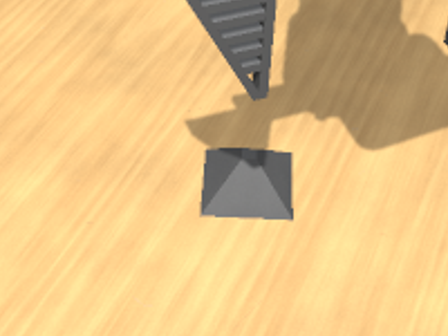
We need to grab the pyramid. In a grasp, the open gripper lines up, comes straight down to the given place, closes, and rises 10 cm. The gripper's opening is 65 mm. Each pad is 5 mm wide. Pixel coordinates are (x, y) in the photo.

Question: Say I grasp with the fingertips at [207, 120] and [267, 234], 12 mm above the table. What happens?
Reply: It slips out as the fingers close.
